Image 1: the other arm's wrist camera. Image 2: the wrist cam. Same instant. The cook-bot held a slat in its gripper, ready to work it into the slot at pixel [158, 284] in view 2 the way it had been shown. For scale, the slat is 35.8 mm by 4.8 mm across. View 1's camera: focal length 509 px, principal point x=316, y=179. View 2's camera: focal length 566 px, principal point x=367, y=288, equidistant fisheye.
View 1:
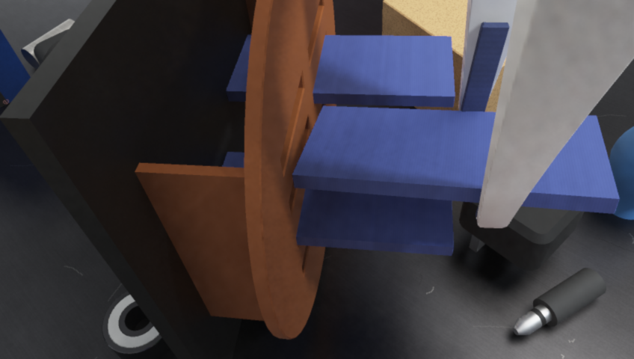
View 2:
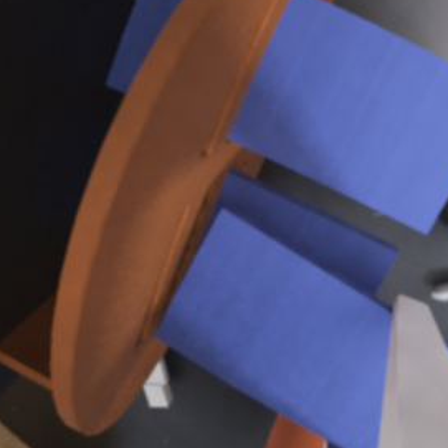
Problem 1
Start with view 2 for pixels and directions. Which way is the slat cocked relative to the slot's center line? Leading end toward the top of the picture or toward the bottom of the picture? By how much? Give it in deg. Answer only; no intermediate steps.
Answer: Up, 6.8 degrees
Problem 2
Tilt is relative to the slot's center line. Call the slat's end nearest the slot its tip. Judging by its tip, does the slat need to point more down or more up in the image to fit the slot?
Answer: down
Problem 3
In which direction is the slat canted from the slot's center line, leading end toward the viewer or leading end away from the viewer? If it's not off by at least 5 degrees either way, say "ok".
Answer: ok
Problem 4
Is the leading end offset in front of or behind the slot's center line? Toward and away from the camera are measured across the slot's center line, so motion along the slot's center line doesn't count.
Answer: Behind
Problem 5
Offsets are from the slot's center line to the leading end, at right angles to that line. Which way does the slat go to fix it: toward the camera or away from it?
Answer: Toward the camera, 8.3 mm.
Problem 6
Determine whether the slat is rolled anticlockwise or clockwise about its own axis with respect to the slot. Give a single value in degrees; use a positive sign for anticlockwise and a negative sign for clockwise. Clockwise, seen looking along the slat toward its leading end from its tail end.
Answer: -9.0
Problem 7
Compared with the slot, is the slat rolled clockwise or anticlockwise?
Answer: Clockwise
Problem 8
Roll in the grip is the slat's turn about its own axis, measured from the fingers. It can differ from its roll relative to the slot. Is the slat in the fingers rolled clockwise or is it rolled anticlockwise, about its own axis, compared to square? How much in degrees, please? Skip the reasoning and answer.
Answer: Clockwise, 9.5 degrees
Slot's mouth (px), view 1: x=293, y=120
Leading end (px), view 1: x=309, y=143
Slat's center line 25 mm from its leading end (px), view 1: x=391, y=148
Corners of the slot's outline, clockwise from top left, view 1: x=302, y=72, x=304, y=87, x=283, y=175, x=280, y=159
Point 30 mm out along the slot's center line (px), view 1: x=397, y=123
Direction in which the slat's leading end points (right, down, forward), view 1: [-0.96, -0.07, 0.26]
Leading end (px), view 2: x=188, y=272
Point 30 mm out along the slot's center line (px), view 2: x=283, y=342
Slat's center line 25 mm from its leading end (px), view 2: x=280, y=329
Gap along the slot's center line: 3.7 mm
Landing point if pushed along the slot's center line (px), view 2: x=174, y=265
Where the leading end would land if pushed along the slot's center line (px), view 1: x=297, y=143
